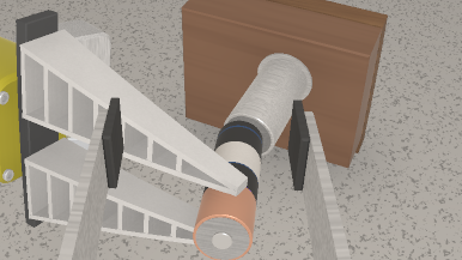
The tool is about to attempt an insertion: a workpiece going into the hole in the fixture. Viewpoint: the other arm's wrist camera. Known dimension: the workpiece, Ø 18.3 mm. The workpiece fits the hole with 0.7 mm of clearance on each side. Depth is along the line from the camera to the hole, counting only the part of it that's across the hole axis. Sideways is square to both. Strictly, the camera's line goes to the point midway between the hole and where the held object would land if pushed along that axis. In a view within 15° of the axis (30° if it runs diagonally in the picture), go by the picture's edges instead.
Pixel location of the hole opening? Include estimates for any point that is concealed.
[248, 135]
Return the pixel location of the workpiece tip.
[240, 140]
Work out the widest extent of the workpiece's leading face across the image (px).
46
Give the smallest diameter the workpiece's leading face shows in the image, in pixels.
40
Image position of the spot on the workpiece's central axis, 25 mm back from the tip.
[234, 172]
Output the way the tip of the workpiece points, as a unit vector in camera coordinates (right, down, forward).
[0.11, -0.29, 0.95]
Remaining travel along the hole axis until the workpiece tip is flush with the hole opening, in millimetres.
4.0 mm
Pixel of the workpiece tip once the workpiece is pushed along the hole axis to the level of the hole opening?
[244, 134]
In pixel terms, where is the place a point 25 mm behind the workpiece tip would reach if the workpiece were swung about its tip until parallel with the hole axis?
[212, 182]
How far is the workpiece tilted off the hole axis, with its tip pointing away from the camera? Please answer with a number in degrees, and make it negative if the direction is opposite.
22
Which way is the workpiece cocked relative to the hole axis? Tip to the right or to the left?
Left
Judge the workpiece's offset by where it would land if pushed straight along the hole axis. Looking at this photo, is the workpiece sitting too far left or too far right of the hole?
It's sitting too far left.
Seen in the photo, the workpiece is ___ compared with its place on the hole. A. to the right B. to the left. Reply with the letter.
B
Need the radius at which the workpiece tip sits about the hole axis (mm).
1.8
